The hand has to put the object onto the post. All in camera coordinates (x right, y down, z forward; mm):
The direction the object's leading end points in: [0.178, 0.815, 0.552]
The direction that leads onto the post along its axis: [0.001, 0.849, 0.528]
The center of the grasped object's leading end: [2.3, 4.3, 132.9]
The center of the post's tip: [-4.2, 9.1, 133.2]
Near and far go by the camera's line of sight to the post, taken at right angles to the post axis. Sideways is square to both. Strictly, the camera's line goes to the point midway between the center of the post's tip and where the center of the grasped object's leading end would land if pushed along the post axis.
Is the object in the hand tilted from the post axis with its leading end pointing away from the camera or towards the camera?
Away
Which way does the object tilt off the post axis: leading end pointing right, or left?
Right
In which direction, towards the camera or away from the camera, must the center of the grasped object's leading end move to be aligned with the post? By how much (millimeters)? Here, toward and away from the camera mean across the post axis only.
2.2 mm towards
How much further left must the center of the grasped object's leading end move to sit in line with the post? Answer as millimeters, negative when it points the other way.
6.6
